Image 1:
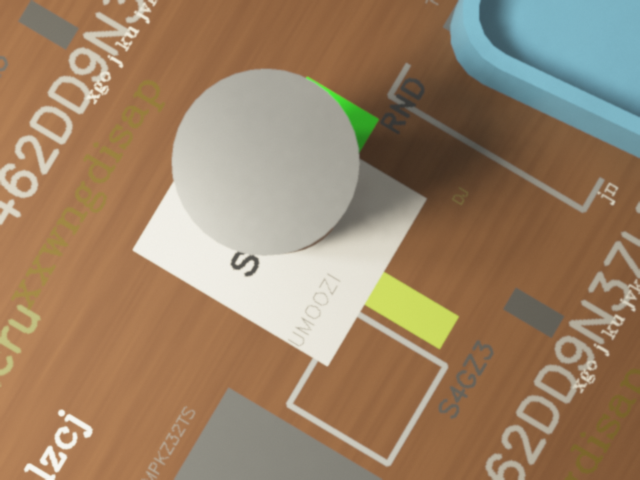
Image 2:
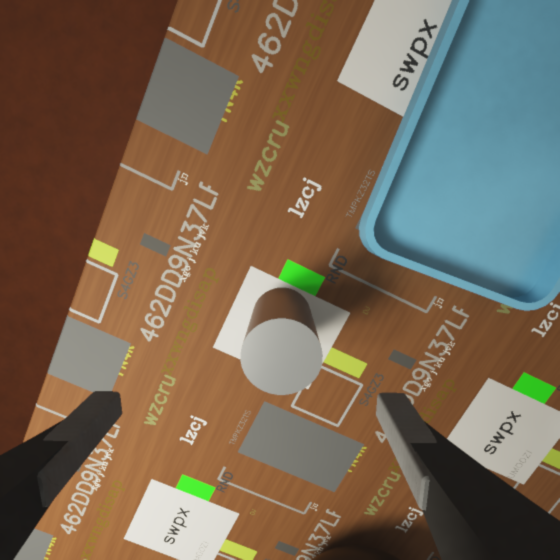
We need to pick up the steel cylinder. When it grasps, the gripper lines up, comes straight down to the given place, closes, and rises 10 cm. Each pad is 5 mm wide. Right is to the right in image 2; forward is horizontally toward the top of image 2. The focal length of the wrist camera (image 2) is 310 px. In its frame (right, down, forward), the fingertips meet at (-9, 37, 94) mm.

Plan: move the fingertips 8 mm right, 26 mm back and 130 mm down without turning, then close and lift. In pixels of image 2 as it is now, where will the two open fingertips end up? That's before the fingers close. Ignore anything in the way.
(227, 328) and (332, 328)

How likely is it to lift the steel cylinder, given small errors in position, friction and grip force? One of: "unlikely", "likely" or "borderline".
borderline

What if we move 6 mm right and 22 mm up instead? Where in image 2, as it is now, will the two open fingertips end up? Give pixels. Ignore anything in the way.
(98, 459) and (428, 461)

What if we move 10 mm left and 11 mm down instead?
(107, 384) and (336, 385)

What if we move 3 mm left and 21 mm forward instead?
(105, 338) and (371, 339)

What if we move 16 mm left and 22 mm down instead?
(108, 367) and (314, 368)

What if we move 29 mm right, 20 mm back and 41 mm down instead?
(238, 387) and (411, 388)

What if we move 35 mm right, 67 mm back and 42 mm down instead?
(252, 475) and (413, 476)

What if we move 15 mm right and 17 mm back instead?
(174, 452) and (420, 454)

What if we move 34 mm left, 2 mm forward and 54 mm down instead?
(107, 331) and (269, 331)
